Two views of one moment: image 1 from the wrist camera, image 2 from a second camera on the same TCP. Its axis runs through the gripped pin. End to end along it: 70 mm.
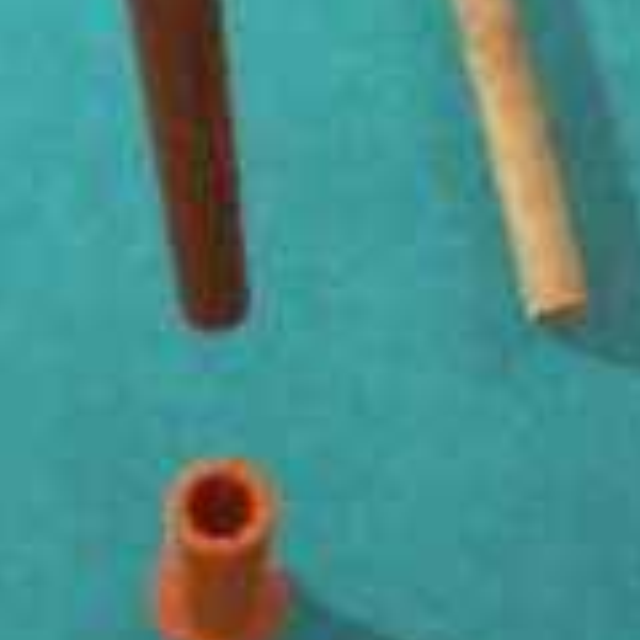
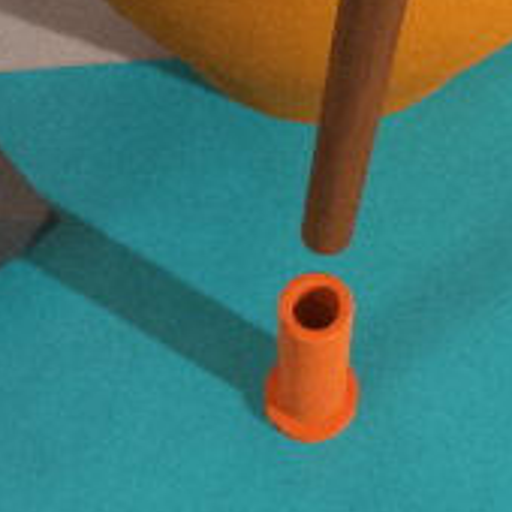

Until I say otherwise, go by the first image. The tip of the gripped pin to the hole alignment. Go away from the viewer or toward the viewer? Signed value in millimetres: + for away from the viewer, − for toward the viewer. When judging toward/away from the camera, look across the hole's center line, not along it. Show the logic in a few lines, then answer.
The first image: tip at (214, 300), hole at (220, 506)
The second image: tip at (326, 231), hole at (315, 305)
Let g be the gap along the axis, d the offset away from the first image's camera, and s the offset to the right in the first image
s ≈ -0.9 mm
In the first image it looks 15.8 mm out along the axis: 0.3 g + 0.95 d + 0.01 s = 15.8
In the second image it looks 7.7 mm out along the axis: 0.39 g - 0.92 d + 0.03 s = 7.7
Solving: g = 33.9 mm, d = 6.0 mm
Final answer: -6.0

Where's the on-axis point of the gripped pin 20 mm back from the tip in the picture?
(197, 178)

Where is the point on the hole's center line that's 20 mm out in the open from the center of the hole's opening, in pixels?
(223, 432)

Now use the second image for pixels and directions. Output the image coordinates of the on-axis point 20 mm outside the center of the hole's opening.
(319, 236)

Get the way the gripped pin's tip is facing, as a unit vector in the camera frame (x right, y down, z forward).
[-0.14, 0.59, 0.79]

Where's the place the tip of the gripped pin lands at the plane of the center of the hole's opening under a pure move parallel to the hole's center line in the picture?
(319, 350)

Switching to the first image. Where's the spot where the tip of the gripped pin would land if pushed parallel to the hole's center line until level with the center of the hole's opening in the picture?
(211, 445)

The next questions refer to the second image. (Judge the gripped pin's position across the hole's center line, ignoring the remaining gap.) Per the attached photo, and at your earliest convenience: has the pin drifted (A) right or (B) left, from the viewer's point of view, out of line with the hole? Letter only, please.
A
